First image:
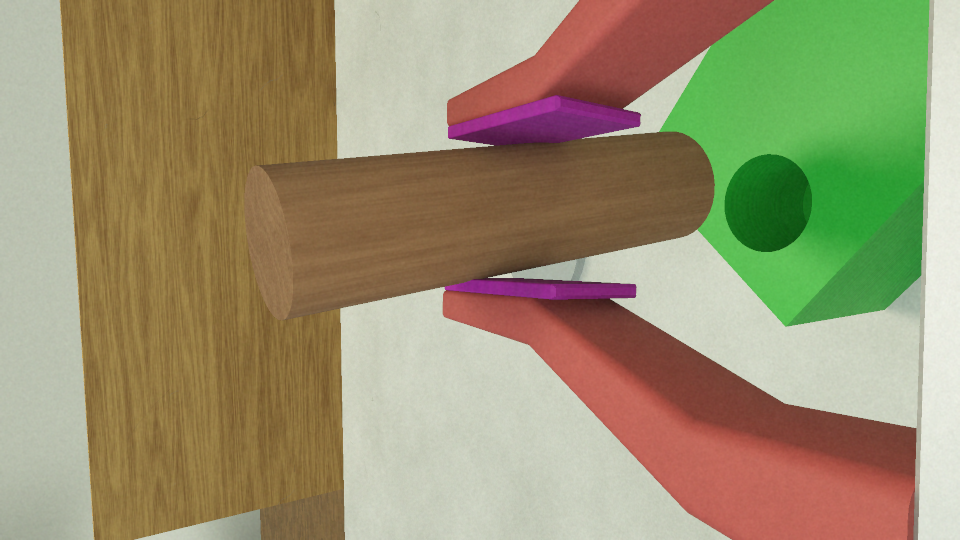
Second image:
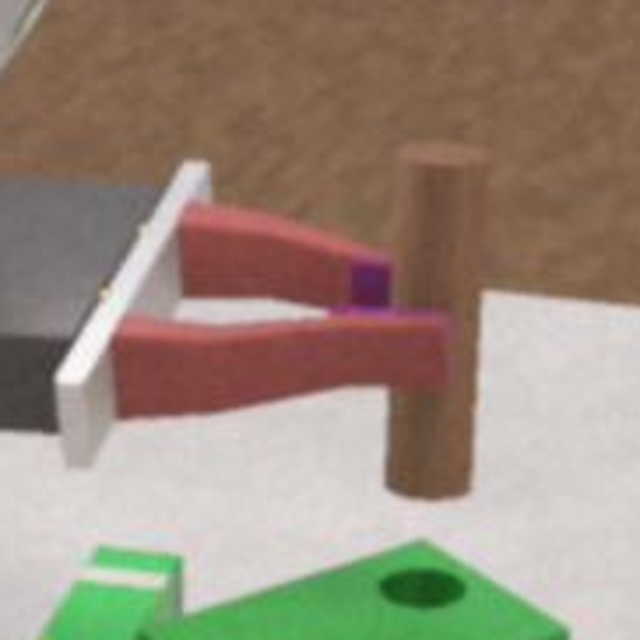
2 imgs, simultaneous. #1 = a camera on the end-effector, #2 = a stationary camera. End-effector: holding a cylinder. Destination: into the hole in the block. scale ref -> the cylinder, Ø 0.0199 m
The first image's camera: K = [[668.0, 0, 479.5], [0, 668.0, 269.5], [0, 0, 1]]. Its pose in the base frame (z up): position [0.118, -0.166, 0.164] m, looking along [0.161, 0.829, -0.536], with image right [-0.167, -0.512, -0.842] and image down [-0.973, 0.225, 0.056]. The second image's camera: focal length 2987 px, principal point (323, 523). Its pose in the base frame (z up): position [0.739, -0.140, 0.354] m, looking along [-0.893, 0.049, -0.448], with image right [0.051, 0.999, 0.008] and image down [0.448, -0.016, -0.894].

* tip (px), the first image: (670, 185)
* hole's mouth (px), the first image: (765, 203)
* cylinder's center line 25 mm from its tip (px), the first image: (567, 200)
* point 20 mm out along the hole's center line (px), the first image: (701, 203)
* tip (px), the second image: (427, 486)
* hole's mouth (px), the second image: (422, 588)
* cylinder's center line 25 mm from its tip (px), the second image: (433, 378)
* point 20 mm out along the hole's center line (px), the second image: (424, 508)
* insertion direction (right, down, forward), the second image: [-0.01, 0.89, 0.45]
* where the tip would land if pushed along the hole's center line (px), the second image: (425, 595)
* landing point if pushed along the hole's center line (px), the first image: (760, 186)
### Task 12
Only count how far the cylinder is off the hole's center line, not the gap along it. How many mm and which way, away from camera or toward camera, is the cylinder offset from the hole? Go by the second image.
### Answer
3.6 mm toward the camera.
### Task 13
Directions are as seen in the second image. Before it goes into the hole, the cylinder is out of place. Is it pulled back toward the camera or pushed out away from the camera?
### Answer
Pulled back
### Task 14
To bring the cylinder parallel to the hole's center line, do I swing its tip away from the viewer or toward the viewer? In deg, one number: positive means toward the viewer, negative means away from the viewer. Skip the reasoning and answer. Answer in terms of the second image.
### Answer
-6
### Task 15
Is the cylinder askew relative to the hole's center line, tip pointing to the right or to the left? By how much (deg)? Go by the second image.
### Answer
1° left
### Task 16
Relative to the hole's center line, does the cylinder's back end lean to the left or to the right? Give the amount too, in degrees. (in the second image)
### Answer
1° right
